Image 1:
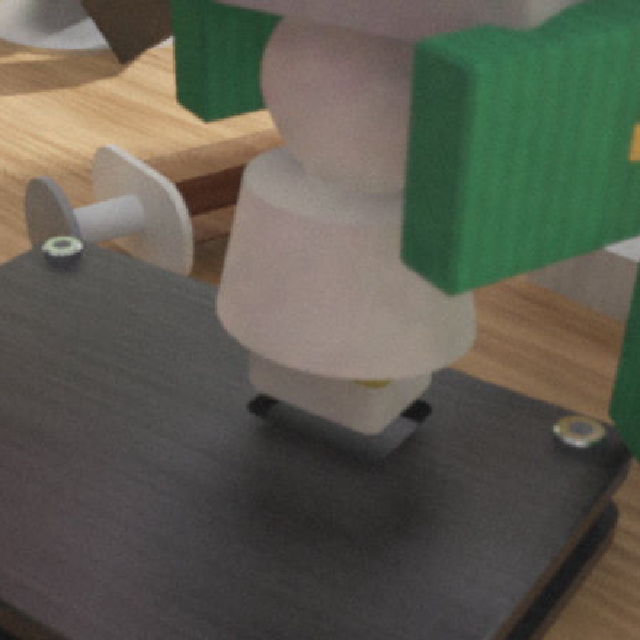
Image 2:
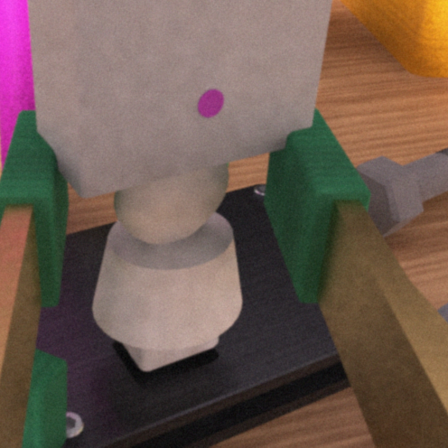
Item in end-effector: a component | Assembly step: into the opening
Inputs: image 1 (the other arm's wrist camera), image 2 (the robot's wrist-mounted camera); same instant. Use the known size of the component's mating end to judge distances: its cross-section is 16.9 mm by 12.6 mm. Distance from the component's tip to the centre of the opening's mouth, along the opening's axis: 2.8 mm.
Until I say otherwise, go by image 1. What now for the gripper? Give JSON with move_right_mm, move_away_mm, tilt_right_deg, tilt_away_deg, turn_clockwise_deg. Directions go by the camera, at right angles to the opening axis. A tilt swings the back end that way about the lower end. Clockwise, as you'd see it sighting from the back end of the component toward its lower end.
{"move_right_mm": 0.2, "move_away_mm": 0.0, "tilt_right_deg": 0, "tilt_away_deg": 0, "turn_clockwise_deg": 0}

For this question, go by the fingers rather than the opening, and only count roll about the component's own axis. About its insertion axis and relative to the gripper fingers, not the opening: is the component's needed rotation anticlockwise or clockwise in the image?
clockwise

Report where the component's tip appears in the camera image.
(339, 386)

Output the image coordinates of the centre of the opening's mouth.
(339, 407)

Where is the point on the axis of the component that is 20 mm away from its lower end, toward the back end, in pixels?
(349, 223)

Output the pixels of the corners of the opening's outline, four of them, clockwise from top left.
(240, 409), (306, 357), (438, 406), (376, 465)

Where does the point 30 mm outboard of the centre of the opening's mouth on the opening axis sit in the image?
(353, 155)

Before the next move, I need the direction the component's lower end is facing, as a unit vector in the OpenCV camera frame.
[0.01, 0.82, 0.58]

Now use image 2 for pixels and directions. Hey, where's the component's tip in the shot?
(166, 338)

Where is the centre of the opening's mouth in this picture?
(165, 349)

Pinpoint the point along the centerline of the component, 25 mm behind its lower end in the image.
(170, 232)

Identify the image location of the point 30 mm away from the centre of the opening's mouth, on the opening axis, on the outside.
(172, 222)

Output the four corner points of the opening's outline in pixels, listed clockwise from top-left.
(109, 341), (187, 315), (222, 358), (140, 388)

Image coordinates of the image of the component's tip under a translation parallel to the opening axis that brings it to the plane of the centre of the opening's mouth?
(165, 349)

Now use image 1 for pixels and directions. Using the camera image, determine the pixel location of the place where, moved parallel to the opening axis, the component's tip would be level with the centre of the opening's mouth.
(337, 407)

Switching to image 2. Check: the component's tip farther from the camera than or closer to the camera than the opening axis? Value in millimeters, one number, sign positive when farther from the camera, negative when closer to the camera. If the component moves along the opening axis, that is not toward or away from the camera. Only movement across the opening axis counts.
0

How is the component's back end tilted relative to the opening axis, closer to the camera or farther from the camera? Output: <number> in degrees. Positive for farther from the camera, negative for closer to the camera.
-0.2
